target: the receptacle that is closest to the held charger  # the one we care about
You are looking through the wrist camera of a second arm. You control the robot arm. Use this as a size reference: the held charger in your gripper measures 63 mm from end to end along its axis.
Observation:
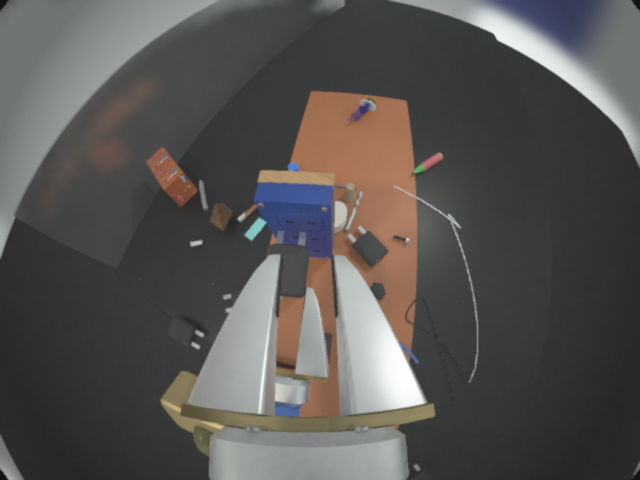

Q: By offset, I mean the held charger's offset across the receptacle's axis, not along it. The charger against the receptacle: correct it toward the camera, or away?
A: toward the camera

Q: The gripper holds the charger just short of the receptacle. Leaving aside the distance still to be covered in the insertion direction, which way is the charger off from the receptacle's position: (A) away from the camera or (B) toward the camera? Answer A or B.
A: A

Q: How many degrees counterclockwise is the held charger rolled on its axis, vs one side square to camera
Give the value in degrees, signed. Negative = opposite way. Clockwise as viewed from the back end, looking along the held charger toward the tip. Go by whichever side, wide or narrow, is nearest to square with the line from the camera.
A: 14

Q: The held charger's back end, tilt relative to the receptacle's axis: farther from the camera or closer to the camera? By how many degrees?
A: closer, 1 degree

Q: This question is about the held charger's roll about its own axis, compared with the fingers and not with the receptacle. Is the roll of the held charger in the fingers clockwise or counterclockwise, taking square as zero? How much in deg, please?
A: 0 degrees

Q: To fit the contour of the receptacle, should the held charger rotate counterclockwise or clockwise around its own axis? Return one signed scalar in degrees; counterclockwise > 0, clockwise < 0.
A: -1
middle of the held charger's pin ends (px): (292, 231)
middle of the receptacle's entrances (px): (300, 222)
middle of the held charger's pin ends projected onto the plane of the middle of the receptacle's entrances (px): (293, 225)
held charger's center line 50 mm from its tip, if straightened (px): (284, 281)
